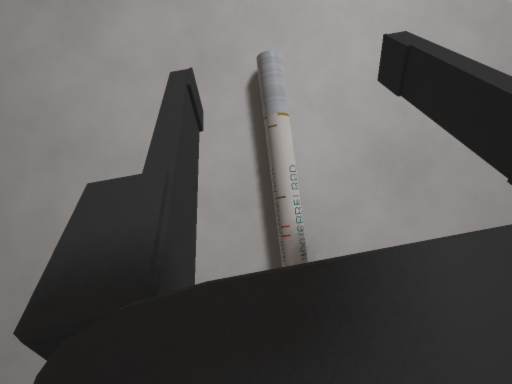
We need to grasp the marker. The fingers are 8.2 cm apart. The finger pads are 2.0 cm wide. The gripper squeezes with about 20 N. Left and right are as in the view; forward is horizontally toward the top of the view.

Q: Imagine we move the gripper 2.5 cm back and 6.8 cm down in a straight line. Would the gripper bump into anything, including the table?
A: Yes
